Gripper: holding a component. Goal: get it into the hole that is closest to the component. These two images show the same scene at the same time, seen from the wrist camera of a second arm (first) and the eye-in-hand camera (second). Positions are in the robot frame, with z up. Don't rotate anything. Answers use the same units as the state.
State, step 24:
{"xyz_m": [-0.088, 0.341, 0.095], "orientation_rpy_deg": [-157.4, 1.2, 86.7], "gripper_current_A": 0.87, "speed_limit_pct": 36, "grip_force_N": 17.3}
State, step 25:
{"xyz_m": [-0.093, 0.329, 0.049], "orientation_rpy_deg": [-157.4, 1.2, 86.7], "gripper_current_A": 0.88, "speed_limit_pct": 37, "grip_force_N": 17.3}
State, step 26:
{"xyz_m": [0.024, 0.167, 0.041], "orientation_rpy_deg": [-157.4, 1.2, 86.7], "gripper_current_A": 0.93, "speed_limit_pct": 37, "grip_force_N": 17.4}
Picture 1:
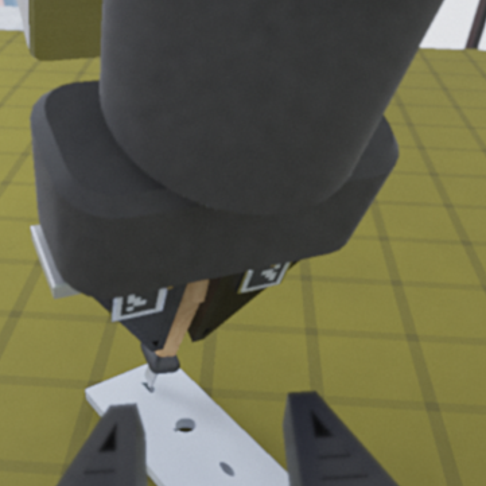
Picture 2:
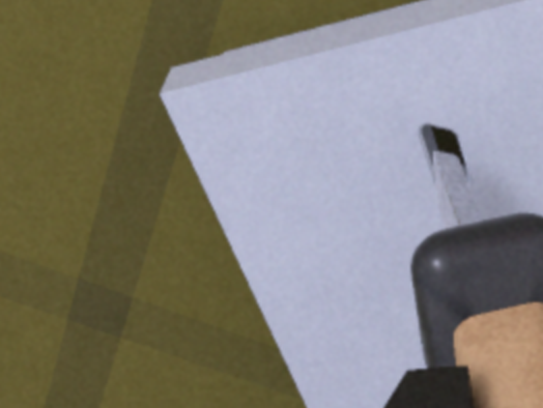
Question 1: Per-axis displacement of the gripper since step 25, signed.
[0.117, -0.162, -0.008]
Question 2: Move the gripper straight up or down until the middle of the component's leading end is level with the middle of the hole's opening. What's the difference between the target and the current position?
[0.000, 0.000, -0.003]
